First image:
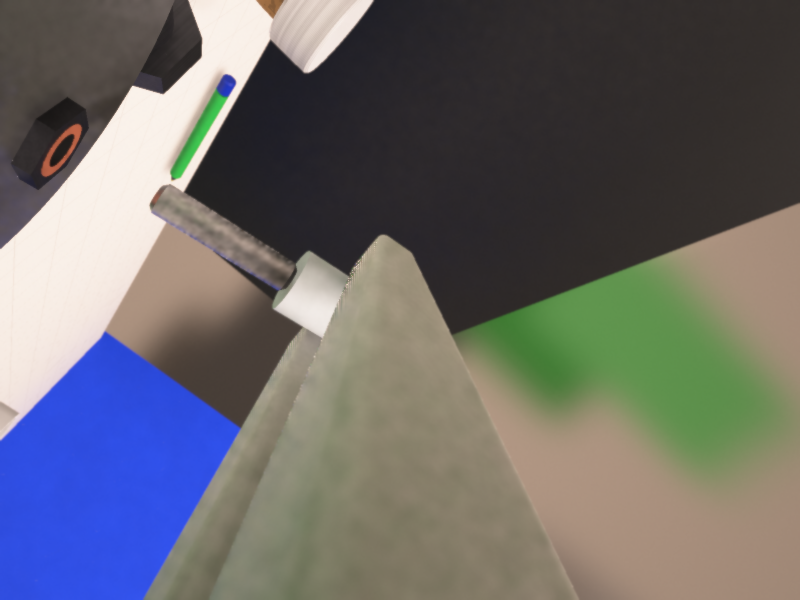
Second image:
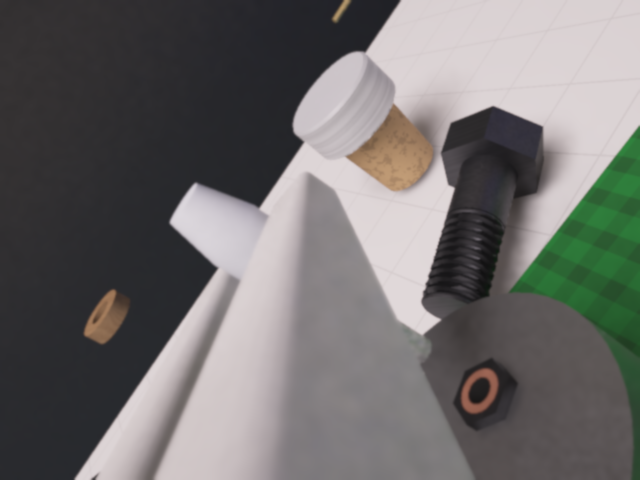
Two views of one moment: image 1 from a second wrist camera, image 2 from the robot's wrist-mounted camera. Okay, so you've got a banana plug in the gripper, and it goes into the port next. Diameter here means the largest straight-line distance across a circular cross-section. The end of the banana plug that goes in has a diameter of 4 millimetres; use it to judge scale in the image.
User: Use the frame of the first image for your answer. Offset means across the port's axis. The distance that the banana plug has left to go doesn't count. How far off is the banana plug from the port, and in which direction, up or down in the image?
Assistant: 1.2 mm up
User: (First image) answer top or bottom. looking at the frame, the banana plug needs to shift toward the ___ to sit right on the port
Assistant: bottom
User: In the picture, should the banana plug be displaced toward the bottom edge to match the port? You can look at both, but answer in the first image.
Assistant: Yes
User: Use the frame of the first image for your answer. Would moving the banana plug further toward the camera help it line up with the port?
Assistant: Yes
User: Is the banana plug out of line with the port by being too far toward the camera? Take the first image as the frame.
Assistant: No
